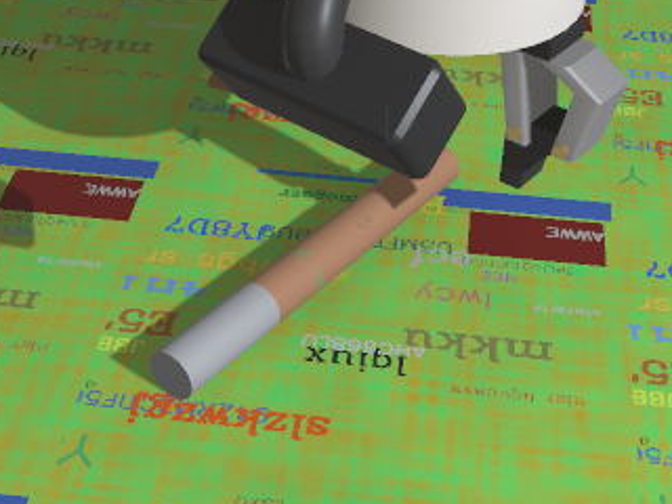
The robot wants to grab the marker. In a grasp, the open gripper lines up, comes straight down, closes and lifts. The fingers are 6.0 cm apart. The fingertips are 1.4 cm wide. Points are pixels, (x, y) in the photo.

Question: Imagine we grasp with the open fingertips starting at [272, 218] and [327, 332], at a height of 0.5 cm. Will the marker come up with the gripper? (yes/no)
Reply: yes
